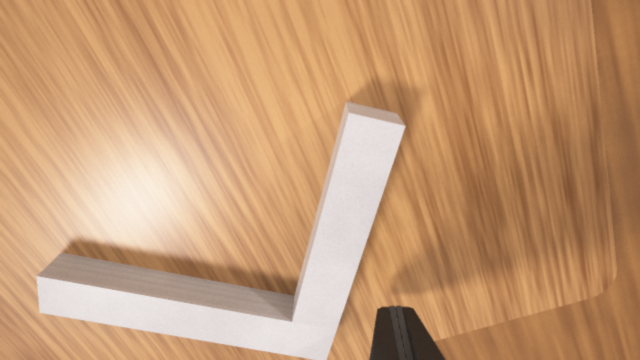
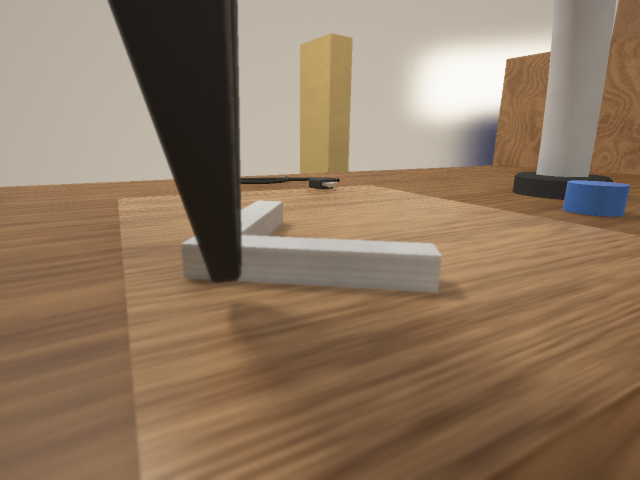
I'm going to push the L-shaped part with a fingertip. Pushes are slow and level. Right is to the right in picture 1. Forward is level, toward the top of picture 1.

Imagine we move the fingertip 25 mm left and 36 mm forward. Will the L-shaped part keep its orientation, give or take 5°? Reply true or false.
false

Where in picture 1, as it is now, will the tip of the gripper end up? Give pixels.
(329, 230)
